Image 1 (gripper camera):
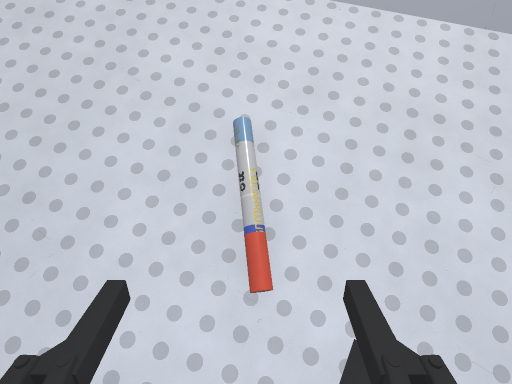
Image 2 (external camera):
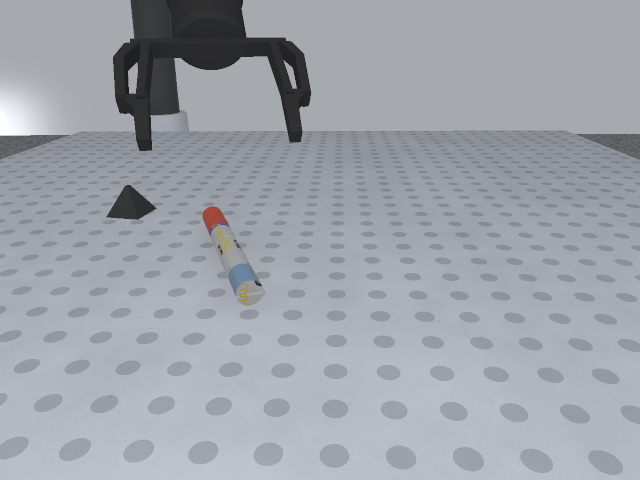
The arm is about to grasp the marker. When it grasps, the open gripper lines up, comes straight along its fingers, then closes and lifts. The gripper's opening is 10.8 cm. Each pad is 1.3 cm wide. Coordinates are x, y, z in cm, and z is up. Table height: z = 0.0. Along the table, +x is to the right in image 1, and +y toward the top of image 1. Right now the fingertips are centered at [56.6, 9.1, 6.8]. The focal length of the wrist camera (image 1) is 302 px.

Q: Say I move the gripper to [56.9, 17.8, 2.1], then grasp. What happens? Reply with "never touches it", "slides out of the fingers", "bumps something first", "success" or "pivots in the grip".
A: slides out of the fingers
